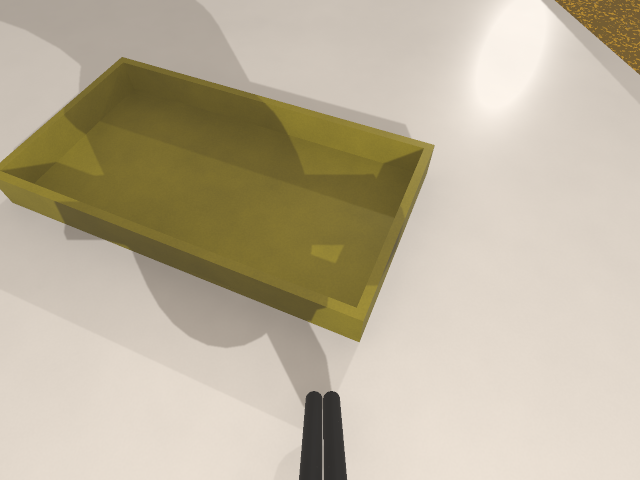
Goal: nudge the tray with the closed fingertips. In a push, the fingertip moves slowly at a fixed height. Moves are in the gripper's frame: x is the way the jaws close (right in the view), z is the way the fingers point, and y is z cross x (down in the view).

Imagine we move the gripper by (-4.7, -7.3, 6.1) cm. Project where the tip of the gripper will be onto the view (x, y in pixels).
(221, 194)

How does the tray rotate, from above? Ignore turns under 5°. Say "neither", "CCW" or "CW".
CCW

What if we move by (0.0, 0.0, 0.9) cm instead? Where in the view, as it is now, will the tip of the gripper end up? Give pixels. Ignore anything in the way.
(322, 395)

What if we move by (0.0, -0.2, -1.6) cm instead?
(322, 427)
